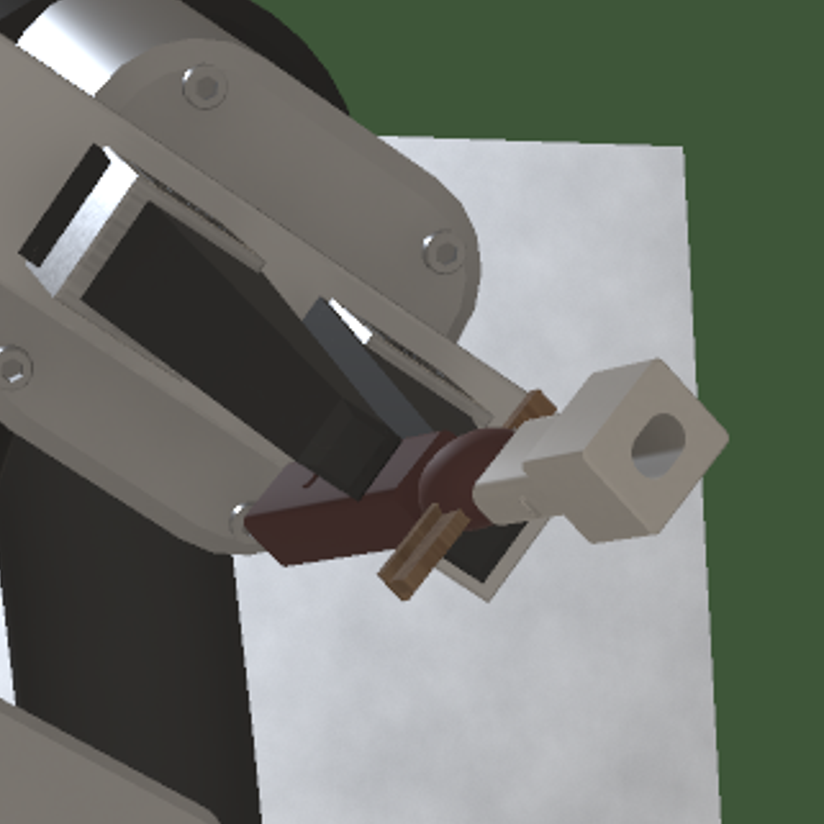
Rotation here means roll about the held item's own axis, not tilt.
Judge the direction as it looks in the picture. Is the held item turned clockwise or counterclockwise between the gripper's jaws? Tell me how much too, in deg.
clockwise, 13°

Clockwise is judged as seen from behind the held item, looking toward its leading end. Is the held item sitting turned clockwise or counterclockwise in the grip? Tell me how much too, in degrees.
counterclockwise, 13°
